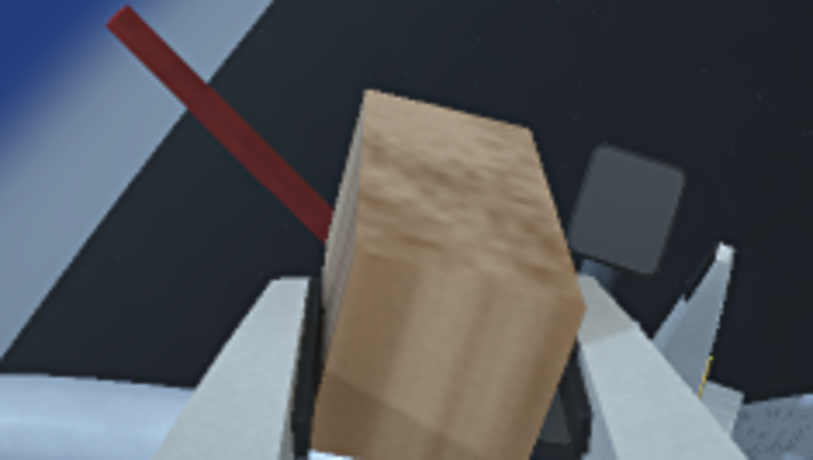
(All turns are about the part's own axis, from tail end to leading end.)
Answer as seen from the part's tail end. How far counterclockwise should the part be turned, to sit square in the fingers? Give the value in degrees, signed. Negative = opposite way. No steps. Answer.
15
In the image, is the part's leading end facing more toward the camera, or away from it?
away
